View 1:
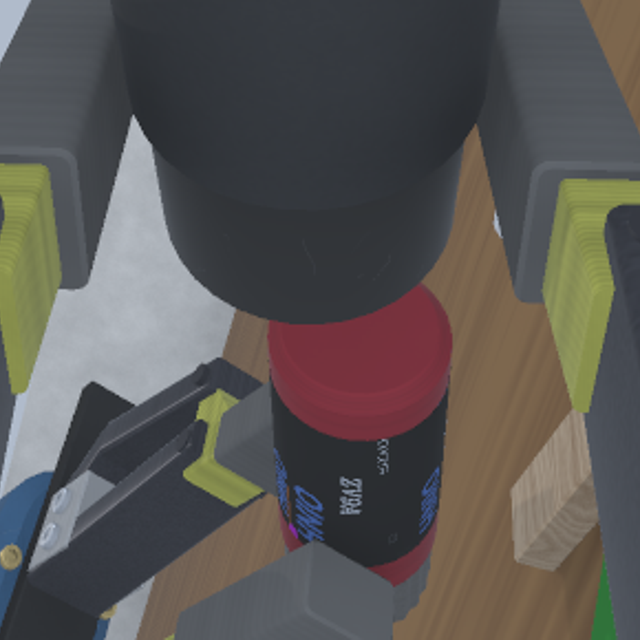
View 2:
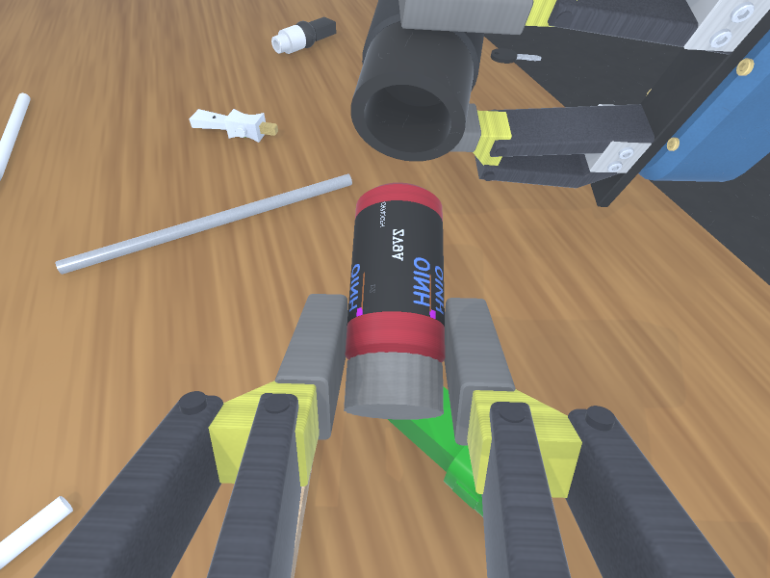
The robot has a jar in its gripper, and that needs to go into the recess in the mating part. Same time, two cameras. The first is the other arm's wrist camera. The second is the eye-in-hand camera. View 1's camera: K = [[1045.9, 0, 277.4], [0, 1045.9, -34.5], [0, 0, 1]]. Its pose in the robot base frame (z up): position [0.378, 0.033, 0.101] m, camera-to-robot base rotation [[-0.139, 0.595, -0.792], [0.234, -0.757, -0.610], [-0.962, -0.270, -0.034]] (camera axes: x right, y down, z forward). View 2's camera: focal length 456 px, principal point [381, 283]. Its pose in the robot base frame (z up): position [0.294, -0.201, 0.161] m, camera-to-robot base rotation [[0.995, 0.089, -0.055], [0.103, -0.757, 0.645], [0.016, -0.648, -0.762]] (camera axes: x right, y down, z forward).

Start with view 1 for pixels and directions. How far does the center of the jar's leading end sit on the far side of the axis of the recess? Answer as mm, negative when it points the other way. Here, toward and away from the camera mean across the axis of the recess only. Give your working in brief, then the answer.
View 1: leading end at [359, 323], recess at [308, 190]
View 2: leading end at [399, 204], recess at [407, 121]
Let g be the gap along the axis, d the offset away from view 1's camera, and s the offset to the right in view 1
s ≈ 7.0 mm
In view 1 it looks 18.4 mm out along the axis: 0.59 g - 0.81 d + 0.04 s = 18.4
In view 2 it looks 23.7 mm out along the axis: 0.71 g + 0.03 d + 0.7 s = 23.7
Solving: g = 26.6 mm, d = -3.0 mm
Answer: -3.0
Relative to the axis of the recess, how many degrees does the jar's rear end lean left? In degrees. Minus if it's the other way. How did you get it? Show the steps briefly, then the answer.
Leading end at [359, 323]
50 mm back along its center line: [357, 519]
If it were straight, that would be at [353, 472]
The difference has a component of 4.3 px right
At about 5.92 px/mm, that's 4.3 / 5.92 = 0.7 mm
Its rear end leans asin(0.7 / 50) = 1° that way, so its leading end points left
Answer: -1
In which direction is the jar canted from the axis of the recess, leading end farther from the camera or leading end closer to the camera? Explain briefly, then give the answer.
Leading end at [359, 323]
50 mm back along its center line: [357, 519]
If it were straight, that would be at [353, 472]
The difference has a component of 48.4 px closer to the camera
At about 6.16 px/mm, that's 48.4 / 6.16 = 7.9 mm
Its rear end leans asin(7.9 / 50) = 9° that way, so its leading end points farther from the camera
Answer: farther
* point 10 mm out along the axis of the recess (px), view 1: [309, 236]
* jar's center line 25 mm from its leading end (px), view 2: [397, 279]
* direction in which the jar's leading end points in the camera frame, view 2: [0.04, -0.91, 0.41]
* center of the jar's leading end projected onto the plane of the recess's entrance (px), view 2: [413, 138]
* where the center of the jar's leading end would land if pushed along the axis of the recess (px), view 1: [364, 212]
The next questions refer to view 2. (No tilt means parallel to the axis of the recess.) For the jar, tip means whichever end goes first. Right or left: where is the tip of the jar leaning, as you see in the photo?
left
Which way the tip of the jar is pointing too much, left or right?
It points too much to the left.
